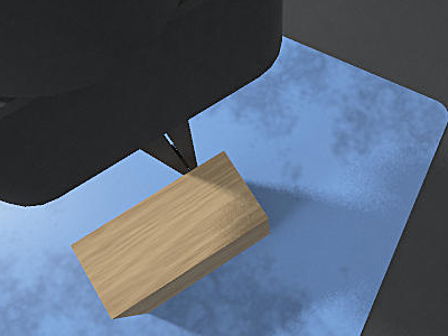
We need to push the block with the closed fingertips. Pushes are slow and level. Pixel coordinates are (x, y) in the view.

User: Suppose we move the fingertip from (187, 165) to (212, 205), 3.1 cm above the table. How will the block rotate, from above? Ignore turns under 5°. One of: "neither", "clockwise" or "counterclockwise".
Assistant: clockwise
